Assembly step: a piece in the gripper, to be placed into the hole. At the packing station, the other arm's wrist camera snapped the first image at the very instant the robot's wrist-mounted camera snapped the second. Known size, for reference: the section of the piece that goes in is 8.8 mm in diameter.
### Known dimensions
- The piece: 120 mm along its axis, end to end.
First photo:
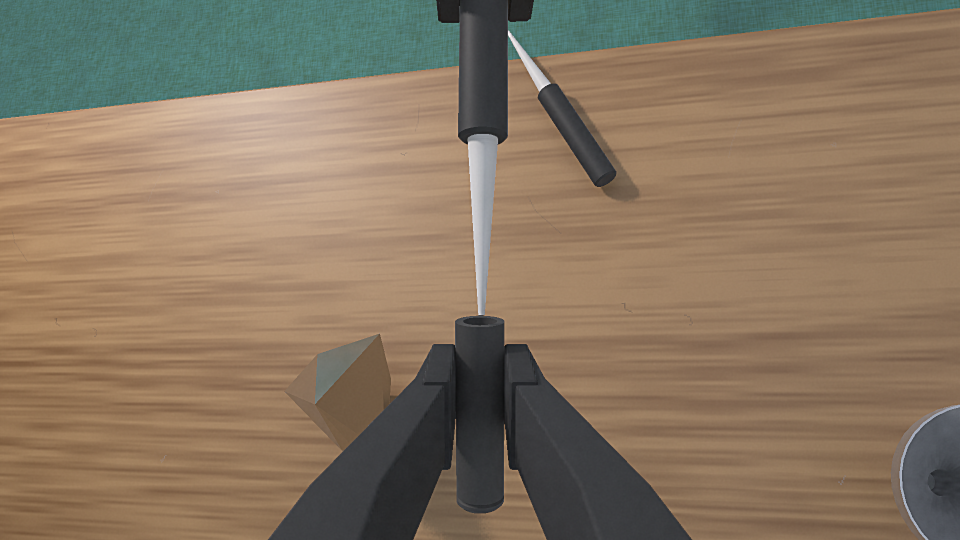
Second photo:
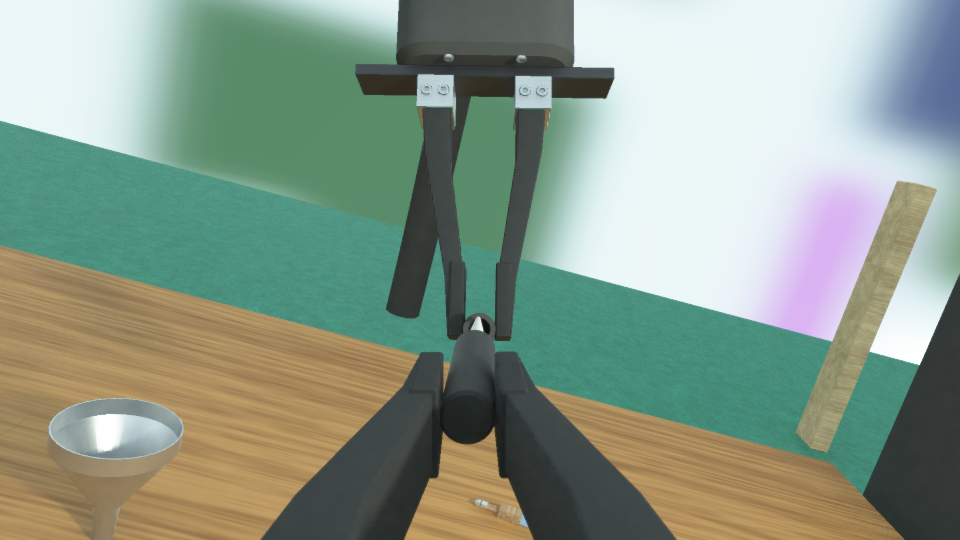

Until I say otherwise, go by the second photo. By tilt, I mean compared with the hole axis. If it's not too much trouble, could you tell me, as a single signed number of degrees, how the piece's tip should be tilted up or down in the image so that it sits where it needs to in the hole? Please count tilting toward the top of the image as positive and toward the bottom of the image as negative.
-19°

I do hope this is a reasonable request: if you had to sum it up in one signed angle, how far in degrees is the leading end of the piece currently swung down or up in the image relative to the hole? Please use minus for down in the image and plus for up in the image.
+19°

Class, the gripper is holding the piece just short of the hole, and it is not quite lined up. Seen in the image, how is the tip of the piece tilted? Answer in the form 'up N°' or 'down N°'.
up 19°

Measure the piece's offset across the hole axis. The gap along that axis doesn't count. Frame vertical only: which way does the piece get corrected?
Toward the bottom

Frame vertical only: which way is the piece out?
Toward the top
